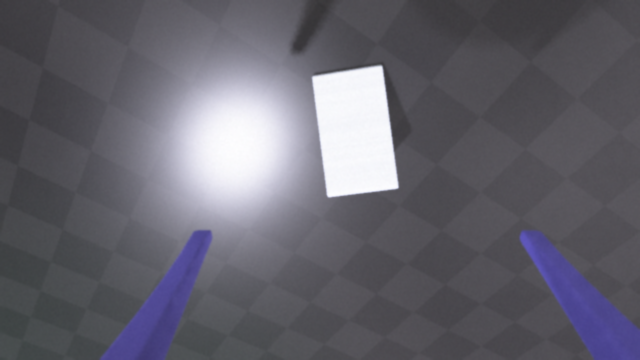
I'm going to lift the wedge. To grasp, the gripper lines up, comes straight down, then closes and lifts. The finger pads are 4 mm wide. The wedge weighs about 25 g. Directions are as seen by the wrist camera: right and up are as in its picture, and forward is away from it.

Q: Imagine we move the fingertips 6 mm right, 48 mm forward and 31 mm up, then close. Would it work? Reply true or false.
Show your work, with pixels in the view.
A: Open fingertips: (255, 150) and (475, 148)
Their height above the table: 27 mm
Way in: clear.
Between the pads: nothing. They close 4 mm short of it.
Answer: false

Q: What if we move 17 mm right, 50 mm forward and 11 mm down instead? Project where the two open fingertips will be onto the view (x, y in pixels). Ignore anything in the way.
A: (282, 243) and (498, 243)

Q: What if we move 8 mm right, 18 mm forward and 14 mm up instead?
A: (247, 190) and (515, 189)

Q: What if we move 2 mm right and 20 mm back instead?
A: (197, 245) and (568, 245)

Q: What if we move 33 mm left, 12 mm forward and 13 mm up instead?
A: (128, 193) and (406, 192)
